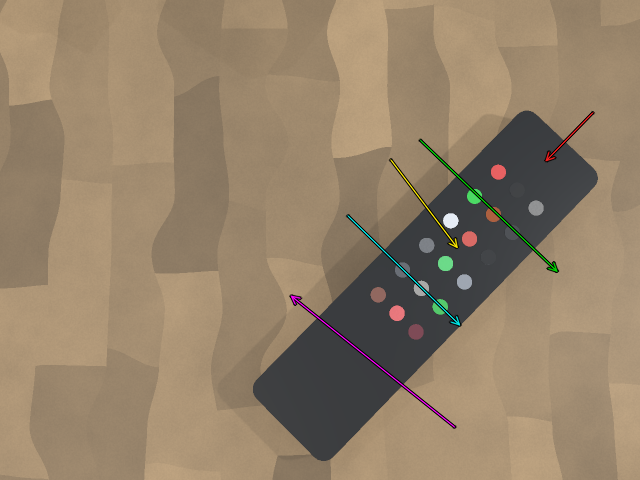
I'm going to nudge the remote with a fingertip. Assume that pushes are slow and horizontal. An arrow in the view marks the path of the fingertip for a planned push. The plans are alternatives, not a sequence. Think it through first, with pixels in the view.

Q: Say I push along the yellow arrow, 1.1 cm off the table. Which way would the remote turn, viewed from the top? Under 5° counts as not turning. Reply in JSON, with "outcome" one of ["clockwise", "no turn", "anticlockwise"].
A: Center of mass: (424, 283)
Path: (390, 159) to (456, 247)
Looking along the push, its line passes 2.2 cm left of the center of mass.
Pushing on the left turns it clockwise.
Answer: {"outcome": "clockwise"}

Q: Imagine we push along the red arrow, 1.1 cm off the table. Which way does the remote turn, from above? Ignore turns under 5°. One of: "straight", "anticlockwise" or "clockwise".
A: Center of mass: (424, 283)
Path: (592, 112) to (546, 160)
Looking along the push, its line passes 0.1 cm left of the center of mass.
That leaves almost no lever to turn it.
Answer: straight
